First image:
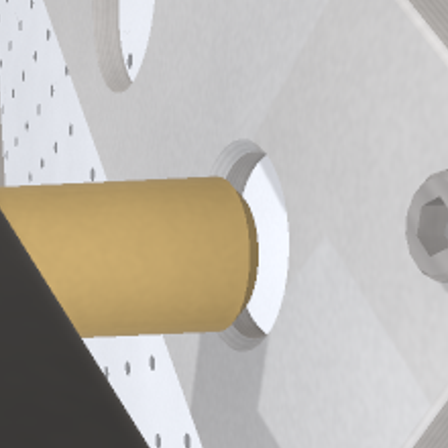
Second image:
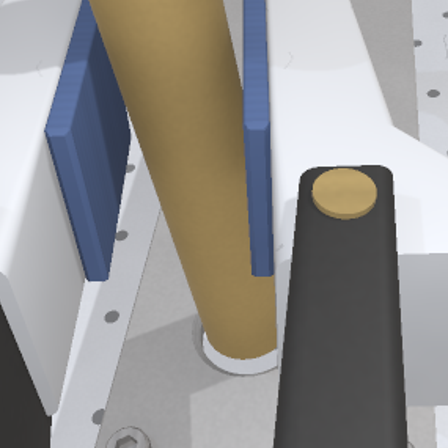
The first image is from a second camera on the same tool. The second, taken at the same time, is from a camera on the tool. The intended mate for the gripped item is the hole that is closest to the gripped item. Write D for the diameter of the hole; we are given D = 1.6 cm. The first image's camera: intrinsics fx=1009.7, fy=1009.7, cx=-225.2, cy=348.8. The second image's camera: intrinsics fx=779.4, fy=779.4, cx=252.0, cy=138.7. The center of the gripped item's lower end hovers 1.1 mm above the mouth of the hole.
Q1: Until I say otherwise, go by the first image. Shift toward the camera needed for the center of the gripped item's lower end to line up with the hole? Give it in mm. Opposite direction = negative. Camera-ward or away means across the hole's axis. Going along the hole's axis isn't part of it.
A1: -0.9
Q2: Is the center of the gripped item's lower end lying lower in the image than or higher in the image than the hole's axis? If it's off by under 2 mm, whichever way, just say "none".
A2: none
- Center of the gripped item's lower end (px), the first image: [230, 253]
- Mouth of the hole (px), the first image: [238, 246]
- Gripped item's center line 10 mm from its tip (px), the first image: [112, 259]
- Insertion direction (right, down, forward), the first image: [1.00, -0.04, -0.03]
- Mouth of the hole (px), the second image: [249, 323]
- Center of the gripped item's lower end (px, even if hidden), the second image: [249, 325]
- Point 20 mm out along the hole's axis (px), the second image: [225, 238]
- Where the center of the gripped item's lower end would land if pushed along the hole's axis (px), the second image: [250, 329]
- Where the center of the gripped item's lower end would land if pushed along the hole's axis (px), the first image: [242, 253]
